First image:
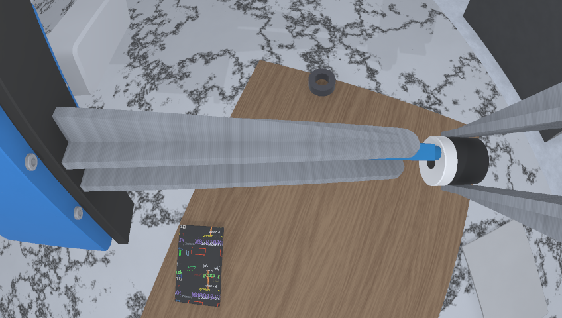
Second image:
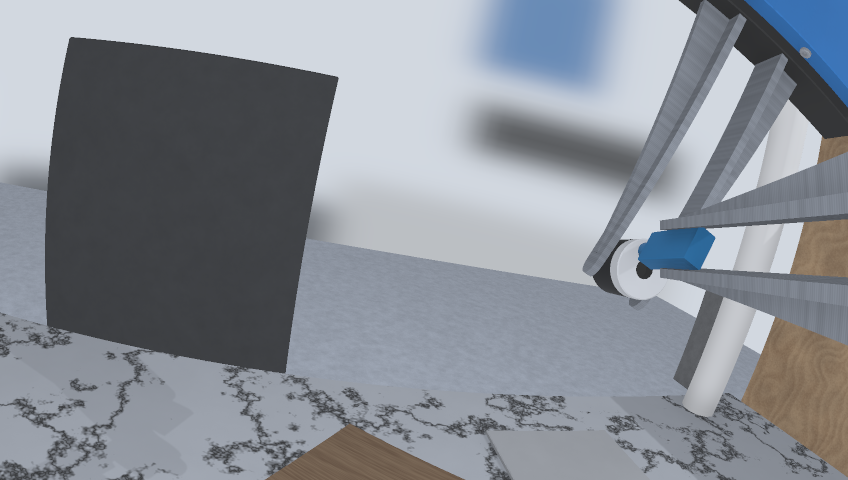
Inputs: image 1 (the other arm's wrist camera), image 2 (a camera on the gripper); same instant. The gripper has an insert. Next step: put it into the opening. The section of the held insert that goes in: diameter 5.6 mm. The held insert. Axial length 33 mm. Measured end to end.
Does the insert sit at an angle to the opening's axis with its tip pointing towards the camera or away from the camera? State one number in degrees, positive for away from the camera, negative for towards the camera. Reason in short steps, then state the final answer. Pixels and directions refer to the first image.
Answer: Tip at (437, 152)
10 mm back along its center line: (416, 152)
If it were straight, that would be at (416, 152)
The difference has a component of 0.4 px towards the camera
At about 1.38 px/mm, that's 0.4 / 1.38 = 0.3 mm
Its back end leans asin(0.3 / 10) = 2° that way, so its tip points away from the camera
=> +2
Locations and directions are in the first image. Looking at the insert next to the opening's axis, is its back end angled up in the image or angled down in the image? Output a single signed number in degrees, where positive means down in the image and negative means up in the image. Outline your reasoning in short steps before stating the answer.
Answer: Tip at (437, 152)
10 mm back along its center line: (416, 152)
If it were straight, that would be at (416, 152)
The difference has a component of 0.6 px up in the image
At about 2.71 px/mm, that's 0.6 / 2.71 = 0.2 mm
Its back end leans asin(0.2 / 10) = 1° that way, so its tip points down in the image
=> -1
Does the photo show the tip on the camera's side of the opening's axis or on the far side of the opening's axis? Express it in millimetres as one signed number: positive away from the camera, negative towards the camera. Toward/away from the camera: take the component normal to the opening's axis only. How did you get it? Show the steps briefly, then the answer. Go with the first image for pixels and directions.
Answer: The first image: tip at (437, 152), opening at (431, 161)
The second image: tip at (645, 251), opening at (644, 269)
Let g be the gap along the axis, d the offset away from the first image's camera, and s the offset downward in the first image
s ≈ -3.2 mm
In the first image it looks -2.6 mm out along the axis: 0.83 g + 0.56 d + 0.01 s = -2.6
In the second image it looks -5.8 mm across the axis (down is positive): 0.88 d + 0.48 s = -5.8
Solving: g = 0.2 mm, d = -4.8 mm
=> -4.8
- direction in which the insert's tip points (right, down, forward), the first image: [0.99, 0.02, 0.15]
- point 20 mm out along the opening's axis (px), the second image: (675, 272)
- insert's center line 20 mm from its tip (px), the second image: (676, 249)
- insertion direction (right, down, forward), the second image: [-0.01, 0.02, 1.00]
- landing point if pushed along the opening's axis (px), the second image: (644, 251)
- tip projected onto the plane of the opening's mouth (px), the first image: (437, 152)
